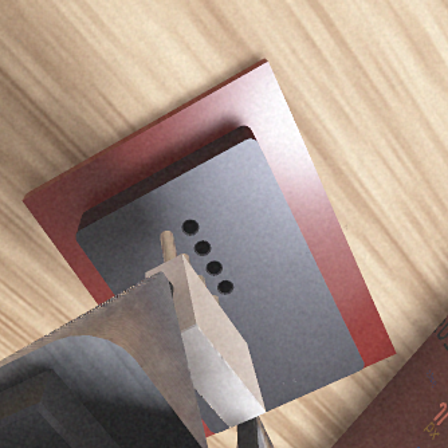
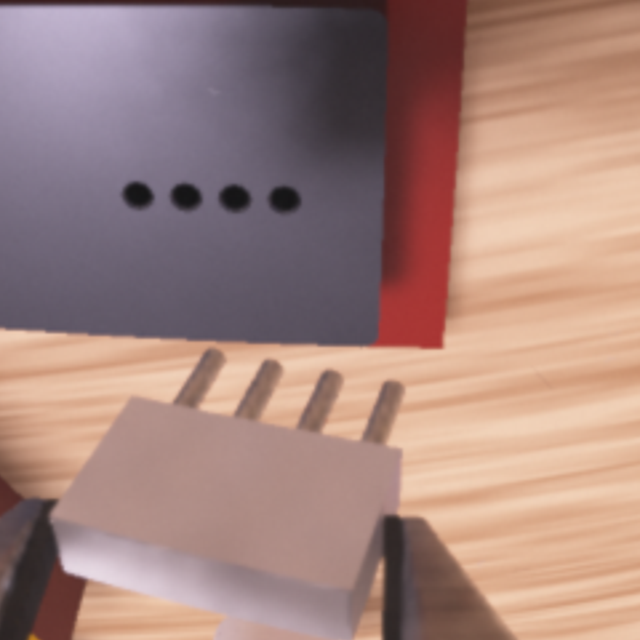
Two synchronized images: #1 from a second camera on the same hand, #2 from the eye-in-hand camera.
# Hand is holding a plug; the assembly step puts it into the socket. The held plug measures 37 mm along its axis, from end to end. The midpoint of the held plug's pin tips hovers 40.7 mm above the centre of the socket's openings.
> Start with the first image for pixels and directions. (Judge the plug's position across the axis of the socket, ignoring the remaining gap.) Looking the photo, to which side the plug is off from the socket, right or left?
Left
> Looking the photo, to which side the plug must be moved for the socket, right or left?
Right
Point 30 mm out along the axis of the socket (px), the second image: [178, 309]
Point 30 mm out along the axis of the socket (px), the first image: [215, 305]
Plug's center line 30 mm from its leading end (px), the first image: [209, 358]
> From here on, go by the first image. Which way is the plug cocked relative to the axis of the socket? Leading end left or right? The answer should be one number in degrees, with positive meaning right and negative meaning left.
-4
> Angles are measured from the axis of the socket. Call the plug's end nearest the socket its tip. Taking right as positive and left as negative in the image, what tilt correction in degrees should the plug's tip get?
4°
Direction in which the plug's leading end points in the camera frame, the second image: [0.26, -0.44, 0.86]
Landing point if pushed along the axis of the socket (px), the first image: [185, 209]
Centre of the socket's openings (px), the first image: [208, 258]
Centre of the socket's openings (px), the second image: [210, 198]
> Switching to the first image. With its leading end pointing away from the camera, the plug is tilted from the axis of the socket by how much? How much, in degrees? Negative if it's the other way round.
-13
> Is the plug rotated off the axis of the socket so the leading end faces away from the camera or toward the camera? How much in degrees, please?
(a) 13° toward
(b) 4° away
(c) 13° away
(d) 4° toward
a
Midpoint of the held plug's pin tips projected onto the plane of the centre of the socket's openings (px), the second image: [320, 209]
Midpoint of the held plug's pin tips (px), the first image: [190, 269]
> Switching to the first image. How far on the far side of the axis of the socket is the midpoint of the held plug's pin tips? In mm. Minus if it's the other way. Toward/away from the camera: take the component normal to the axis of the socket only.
-17.1
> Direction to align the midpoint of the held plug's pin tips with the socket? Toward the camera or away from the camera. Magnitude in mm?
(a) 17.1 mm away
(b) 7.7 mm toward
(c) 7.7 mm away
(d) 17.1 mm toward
a
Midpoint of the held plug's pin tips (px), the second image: [302, 373]
